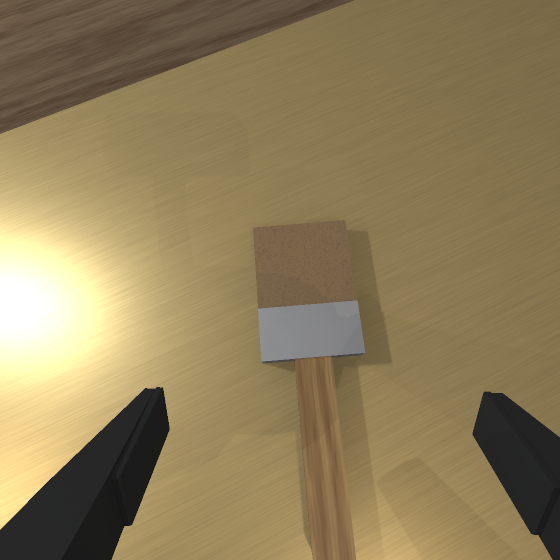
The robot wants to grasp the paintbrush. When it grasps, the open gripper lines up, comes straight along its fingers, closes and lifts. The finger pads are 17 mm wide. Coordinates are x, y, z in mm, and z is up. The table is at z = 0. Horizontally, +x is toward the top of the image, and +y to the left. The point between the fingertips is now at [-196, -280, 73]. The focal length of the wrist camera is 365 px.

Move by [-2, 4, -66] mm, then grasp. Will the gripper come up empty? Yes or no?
No
